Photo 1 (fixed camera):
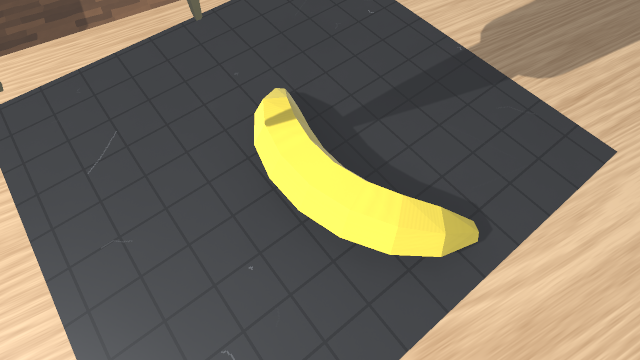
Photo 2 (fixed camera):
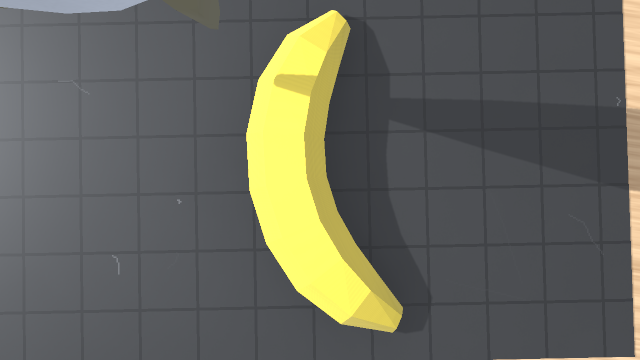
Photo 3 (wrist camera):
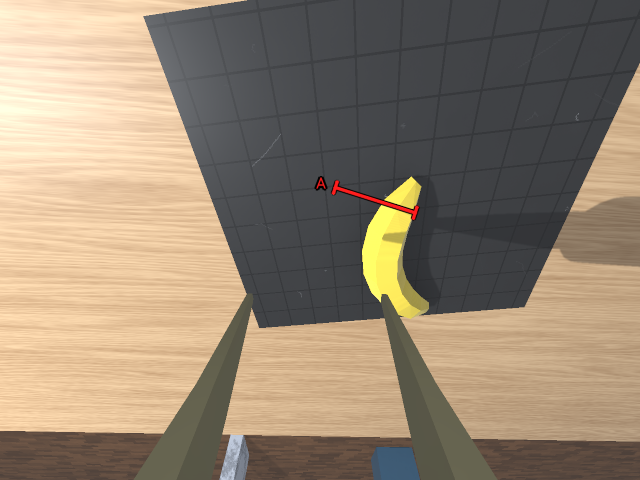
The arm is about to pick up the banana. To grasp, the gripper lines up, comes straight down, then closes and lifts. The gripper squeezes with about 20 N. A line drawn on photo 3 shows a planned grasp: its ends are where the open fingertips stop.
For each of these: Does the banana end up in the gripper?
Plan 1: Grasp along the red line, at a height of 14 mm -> No.
